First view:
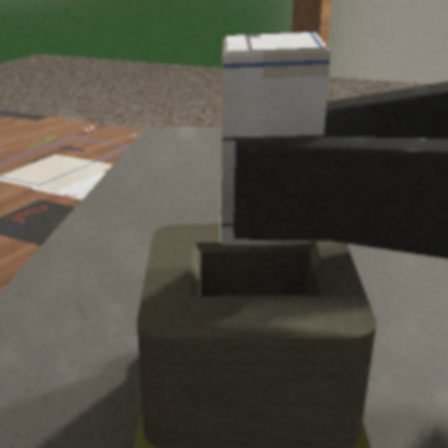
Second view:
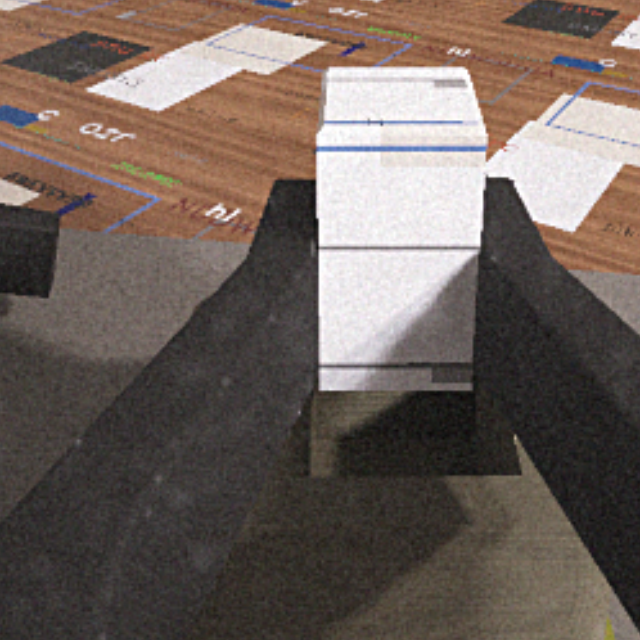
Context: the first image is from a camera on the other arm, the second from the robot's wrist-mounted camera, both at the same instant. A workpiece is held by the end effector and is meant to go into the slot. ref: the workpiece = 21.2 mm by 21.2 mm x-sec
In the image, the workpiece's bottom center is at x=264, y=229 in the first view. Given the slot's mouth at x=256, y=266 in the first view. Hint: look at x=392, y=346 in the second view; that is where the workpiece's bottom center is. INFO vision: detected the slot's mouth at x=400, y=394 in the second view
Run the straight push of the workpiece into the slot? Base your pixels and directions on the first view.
Yes. It's lined up and straight, so guide it straight in.
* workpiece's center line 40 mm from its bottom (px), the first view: x=273, y=48
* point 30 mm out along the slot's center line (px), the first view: x=261, y=145
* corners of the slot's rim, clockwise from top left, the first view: x=200, y=245, x=309, y=243, x=322, y=291, x=198, y=292
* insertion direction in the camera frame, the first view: [0.05, 0.83, 0.55]
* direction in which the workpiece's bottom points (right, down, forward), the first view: [0.05, 0.84, 0.55]
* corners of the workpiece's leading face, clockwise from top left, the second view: x=330, y=306, x=450, y=306, x=463, y=391, x=326, y=391
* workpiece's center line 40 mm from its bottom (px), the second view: x=398, y=104
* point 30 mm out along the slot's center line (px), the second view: x=403, y=228
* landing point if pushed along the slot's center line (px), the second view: x=392, y=400
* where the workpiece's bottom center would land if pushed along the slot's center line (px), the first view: x=262, y=269
